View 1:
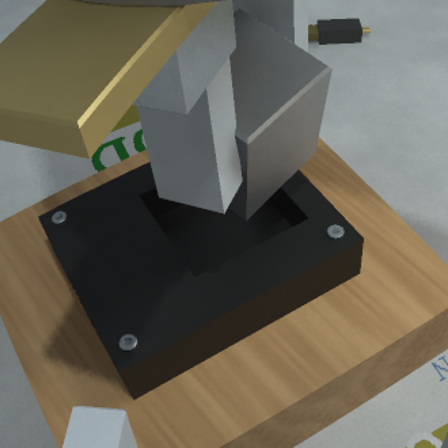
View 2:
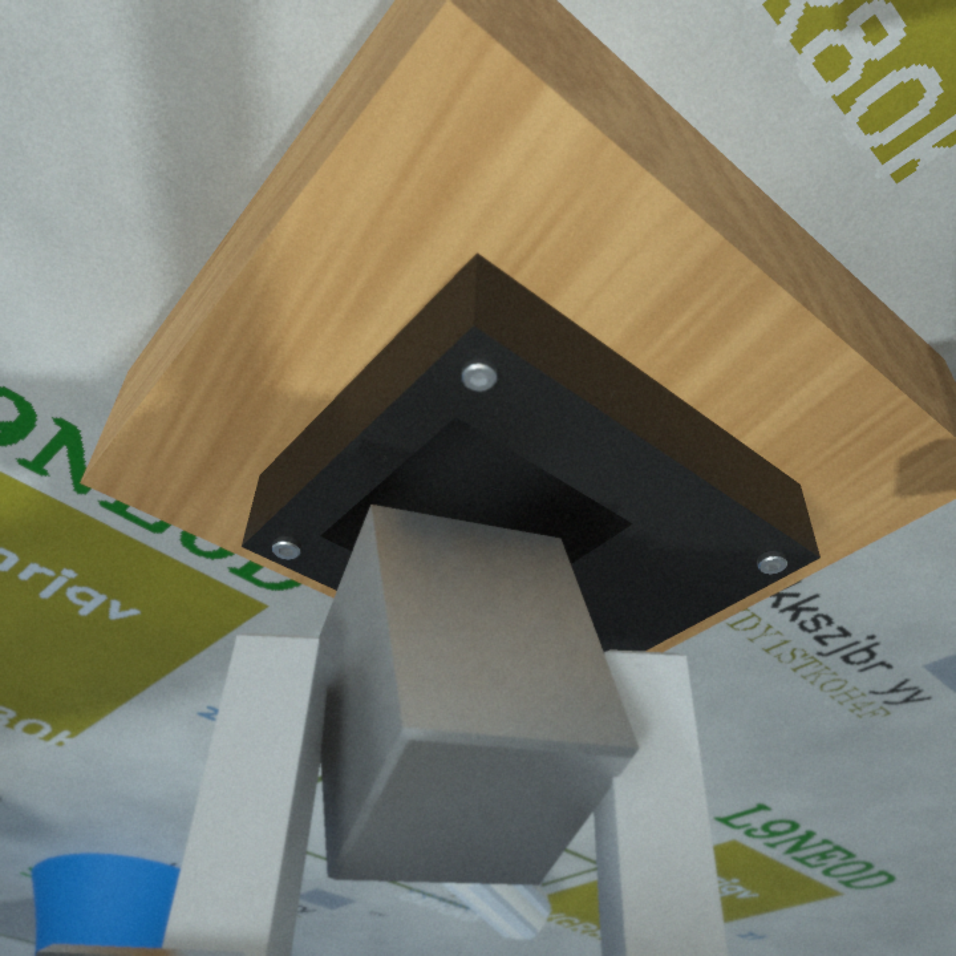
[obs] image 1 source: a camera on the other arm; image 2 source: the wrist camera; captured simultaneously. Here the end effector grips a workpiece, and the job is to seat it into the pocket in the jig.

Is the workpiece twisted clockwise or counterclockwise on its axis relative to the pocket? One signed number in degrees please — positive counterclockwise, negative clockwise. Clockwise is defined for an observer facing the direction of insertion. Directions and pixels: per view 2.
+17

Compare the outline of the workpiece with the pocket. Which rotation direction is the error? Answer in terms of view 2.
Counterclockwise

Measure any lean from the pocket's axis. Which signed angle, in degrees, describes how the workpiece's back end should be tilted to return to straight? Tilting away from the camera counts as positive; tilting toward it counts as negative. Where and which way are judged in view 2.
+10°

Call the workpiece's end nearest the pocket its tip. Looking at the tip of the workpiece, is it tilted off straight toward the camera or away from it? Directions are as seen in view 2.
Away

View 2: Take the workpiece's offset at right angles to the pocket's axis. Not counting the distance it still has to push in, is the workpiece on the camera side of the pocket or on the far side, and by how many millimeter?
On the camera side, 5.3 mm.

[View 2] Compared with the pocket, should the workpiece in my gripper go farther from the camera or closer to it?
It should go farther from the camera.

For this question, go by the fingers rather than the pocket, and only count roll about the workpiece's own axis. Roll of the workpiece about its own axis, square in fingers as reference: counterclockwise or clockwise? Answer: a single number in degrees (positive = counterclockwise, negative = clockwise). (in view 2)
-19

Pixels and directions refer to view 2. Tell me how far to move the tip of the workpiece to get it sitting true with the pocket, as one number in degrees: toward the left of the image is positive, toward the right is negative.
-12°

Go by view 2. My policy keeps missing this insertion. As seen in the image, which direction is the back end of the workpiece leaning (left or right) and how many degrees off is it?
Right, 12 degrees

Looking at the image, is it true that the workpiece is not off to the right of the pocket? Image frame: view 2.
Yes

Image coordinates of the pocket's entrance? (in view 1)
[221, 206]

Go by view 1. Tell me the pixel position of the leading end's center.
[241, 156]

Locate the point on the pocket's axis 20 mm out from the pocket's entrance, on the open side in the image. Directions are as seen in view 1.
[213, 154]

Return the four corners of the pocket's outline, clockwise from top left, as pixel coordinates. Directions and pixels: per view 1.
[138, 195], [243, 146], [309, 218], [195, 277]

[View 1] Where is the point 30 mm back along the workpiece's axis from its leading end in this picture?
[242, 86]

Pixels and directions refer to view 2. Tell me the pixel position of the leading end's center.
[434, 590]

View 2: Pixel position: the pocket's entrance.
[474, 530]

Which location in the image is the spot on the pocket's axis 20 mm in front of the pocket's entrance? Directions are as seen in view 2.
[469, 638]

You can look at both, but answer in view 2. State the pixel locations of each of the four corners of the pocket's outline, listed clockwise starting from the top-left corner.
[319, 536], [455, 416], [633, 523], [488, 618]

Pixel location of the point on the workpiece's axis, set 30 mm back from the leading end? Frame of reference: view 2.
[471, 770]

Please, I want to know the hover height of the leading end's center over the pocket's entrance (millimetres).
15.8 mm

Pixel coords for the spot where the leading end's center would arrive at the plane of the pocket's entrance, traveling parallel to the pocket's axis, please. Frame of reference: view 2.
[440, 506]

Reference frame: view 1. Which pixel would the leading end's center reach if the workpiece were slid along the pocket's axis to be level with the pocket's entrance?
[246, 197]

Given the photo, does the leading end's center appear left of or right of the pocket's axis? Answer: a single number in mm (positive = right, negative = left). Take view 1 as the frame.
+7.3

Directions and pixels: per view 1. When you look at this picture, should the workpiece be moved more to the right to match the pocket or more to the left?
left
